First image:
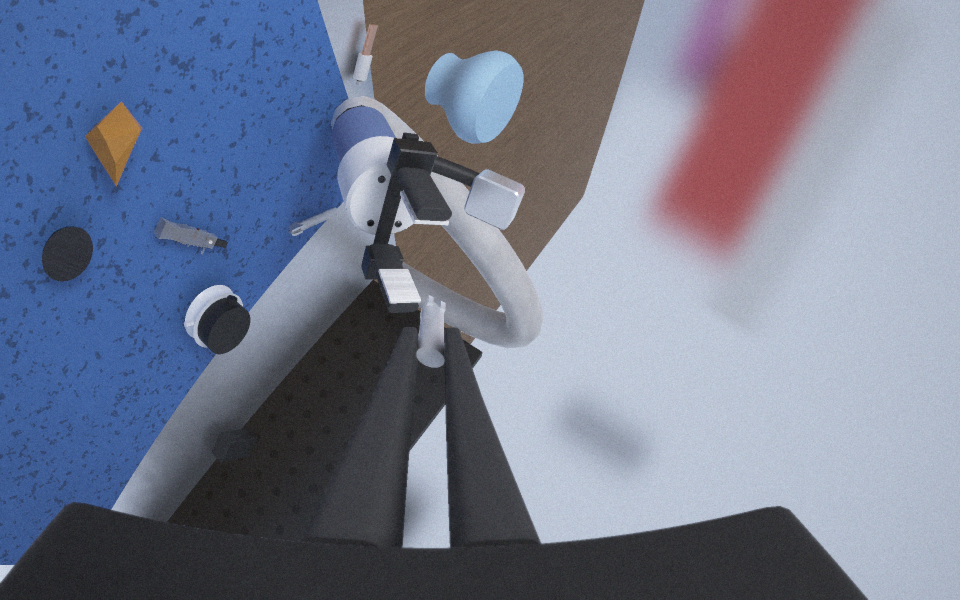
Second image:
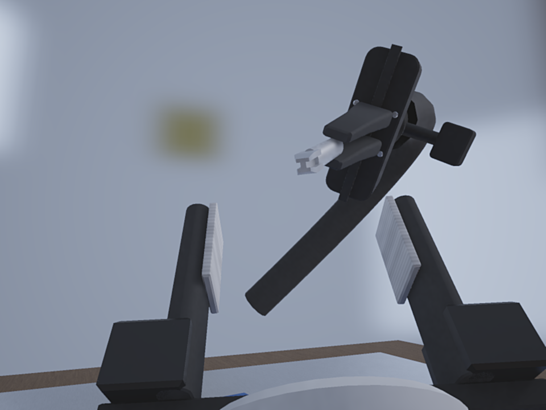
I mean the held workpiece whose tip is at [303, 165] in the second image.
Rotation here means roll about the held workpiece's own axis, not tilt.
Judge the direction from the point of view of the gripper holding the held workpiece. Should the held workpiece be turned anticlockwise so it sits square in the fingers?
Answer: Yes
